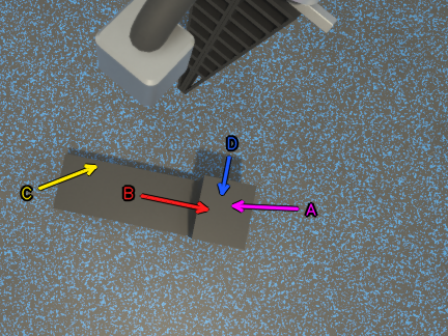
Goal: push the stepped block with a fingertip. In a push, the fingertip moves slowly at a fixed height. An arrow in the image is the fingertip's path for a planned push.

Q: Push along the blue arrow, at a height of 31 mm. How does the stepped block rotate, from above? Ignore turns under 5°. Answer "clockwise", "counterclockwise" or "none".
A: clockwise
